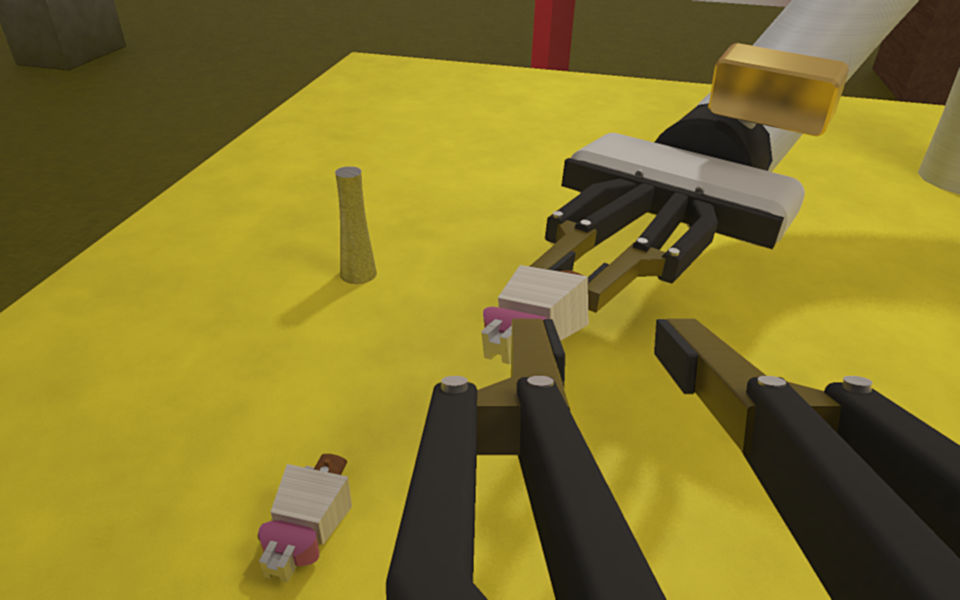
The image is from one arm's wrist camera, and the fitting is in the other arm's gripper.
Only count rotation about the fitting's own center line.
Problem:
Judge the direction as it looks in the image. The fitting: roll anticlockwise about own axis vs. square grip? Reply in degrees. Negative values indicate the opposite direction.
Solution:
10
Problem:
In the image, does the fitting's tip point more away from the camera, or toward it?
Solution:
toward
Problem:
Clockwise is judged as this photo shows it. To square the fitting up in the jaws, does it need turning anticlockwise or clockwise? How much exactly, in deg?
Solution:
clockwise, 10 degrees
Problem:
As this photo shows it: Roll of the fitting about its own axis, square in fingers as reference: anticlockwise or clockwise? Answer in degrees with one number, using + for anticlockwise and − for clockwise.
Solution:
10
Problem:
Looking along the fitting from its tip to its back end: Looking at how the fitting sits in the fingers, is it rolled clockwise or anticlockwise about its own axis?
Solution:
anticlockwise
